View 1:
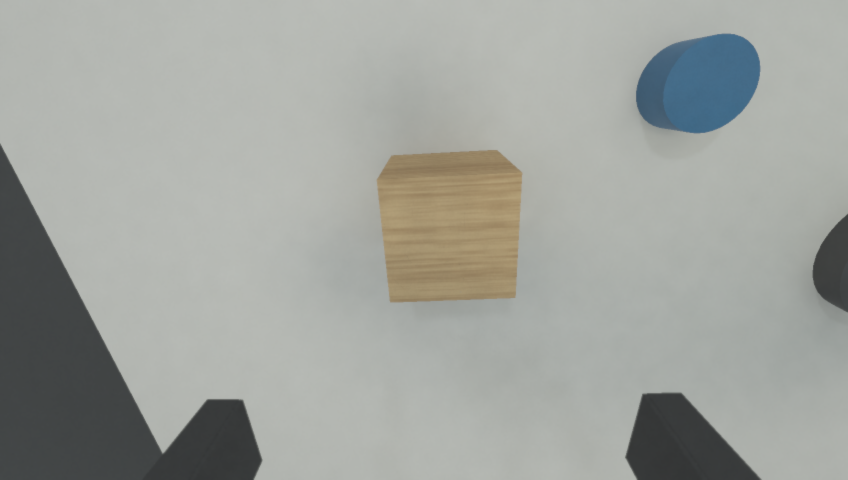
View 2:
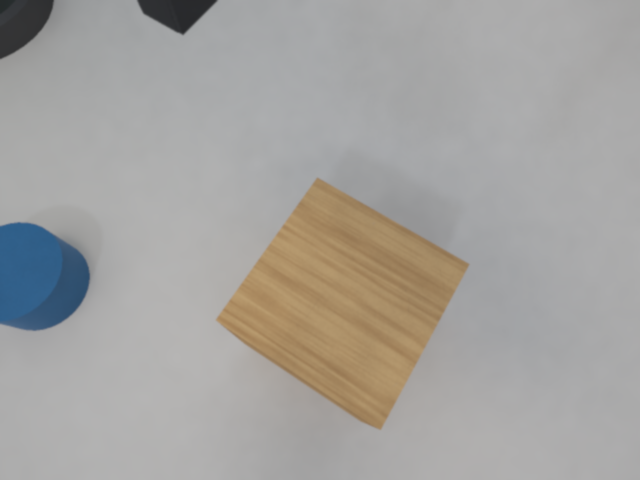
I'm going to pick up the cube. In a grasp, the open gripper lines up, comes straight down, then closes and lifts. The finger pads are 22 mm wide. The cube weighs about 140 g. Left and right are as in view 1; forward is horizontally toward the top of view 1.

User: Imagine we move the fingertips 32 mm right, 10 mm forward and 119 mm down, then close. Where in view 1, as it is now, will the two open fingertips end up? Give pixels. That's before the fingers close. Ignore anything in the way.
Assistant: (409, 226) and (580, 221)

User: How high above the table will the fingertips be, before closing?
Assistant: 30 mm

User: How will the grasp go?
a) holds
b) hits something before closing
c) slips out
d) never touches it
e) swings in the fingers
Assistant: b
